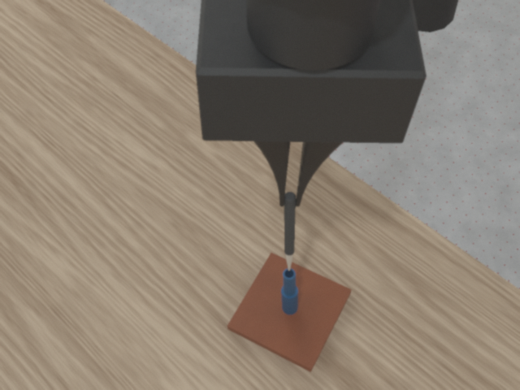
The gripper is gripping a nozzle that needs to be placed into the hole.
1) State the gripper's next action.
It's lined up and straight, so slide it straight in.
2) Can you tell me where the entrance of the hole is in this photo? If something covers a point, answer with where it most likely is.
(289, 273)
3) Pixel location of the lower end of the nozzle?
(289, 269)
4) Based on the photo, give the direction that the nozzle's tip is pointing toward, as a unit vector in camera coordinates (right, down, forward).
[0.04, 0.53, 0.85]
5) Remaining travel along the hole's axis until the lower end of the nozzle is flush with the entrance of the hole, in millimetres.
7.2 mm
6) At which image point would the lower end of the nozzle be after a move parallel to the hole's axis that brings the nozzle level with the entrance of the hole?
(289, 273)
